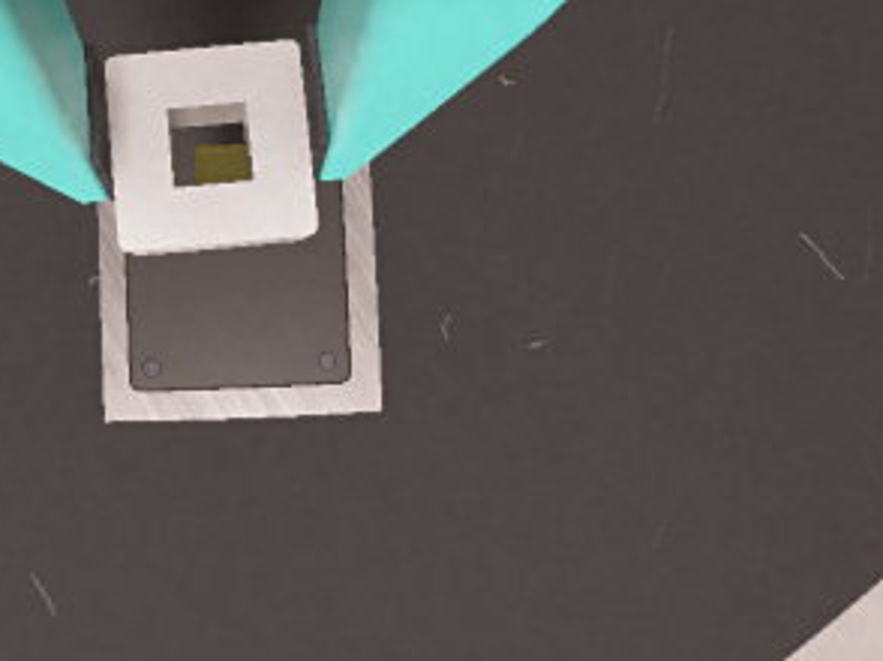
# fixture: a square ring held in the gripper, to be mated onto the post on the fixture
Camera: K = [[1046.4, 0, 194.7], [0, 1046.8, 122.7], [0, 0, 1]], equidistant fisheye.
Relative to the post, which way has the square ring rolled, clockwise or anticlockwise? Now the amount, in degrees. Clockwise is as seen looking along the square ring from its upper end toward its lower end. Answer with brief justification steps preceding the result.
Across its lower end, its midline runs from (123, 168) to (299, 152)
Matched to the post, that would run from (123, 163) to (299, 156)
So it's rolled about 3° anticlockwise
Final answer: Anticlockwise, 3°

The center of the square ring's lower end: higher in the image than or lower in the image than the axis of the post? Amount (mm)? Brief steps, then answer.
Lower end at (211, 160), post at (225, 173)
Gap along the axis ≈ 8.7 mm
Pushed straight on, it lands at (213, 167)
Its miss has a component of 6.3 px toward the top of the picture
Scale that way ≈ 5.84 px/mm
Offset = 6.3 / 5.84 = 1.1 mm
Final answer: Higher, 1.1 mm

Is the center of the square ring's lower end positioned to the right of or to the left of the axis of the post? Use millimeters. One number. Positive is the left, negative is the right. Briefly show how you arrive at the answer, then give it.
Lower end at (211, 160), post at (225, 173)
Gap along the axis ≈ 8.7 mm
Pushed straight on, it lands at (213, 167)
Its miss has a component of 11.2 px to the left
Scale that way ≈ 5.88 px/mm
Offset = 11.2 / 5.88 = 1.9 mm
Final answer: 1.9

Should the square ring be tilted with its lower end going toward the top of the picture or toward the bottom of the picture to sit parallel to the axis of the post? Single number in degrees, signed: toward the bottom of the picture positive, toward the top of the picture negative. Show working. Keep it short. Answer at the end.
Lower end at (211, 160)
10 mm back along its center line: (210, 152)
If it were straight, that would be at (208, 150)
The difference has a component of 1.6 px toward the bottom of the picture
At about 6.49 px/mm, that's 1.6 / 6.49 = 0.2 mm
Its upper end leans asin(0.2 / 10) = 1° that way, so its lower end points toward the top of the picture
Final answer: 1

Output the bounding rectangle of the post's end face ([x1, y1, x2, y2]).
[203, 152, 247, 195]

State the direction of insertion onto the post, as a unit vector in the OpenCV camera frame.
[0.06, 0.18, 0.98]

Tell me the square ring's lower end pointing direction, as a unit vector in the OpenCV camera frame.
[0.03, 0.15, 0.99]

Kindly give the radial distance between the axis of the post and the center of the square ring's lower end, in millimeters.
2.2 mm
